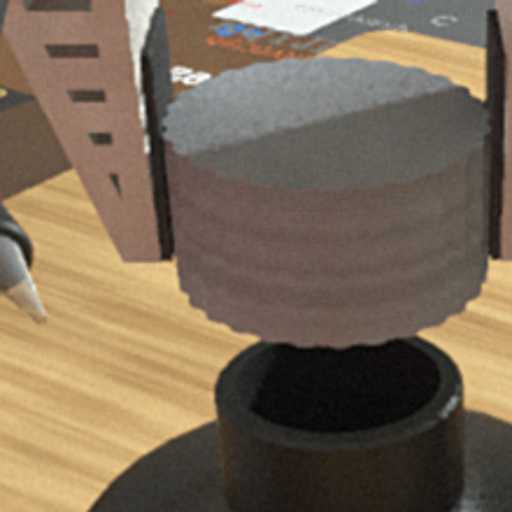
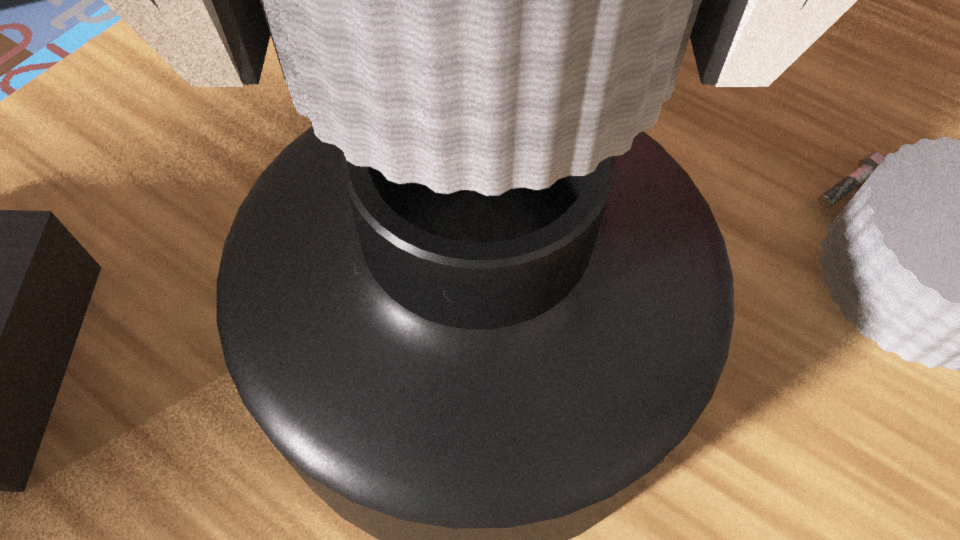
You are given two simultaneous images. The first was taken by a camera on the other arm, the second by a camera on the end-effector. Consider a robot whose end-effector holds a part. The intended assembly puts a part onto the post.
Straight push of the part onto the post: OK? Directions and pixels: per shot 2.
Yes. It's lined up and straight, so slide it straight on.
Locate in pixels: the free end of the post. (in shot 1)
(339, 379)
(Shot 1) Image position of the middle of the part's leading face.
(334, 267)
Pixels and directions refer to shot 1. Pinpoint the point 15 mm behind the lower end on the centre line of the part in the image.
(329, 153)
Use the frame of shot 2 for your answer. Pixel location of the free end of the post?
(479, 147)
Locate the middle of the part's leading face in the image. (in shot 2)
(480, 41)
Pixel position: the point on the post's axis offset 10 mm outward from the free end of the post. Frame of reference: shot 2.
(480, 84)
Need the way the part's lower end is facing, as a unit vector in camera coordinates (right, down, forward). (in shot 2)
[0.00, 0.53, 0.85]
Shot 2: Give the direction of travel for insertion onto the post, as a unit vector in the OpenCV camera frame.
[-0.02, 0.50, 0.86]
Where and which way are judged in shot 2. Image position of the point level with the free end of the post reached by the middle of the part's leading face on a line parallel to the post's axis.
(478, 147)
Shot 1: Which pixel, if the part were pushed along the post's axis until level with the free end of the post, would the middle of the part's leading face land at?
(340, 379)
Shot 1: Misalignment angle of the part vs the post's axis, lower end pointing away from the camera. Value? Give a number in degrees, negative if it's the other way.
1.8
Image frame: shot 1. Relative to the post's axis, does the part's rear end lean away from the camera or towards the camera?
towards
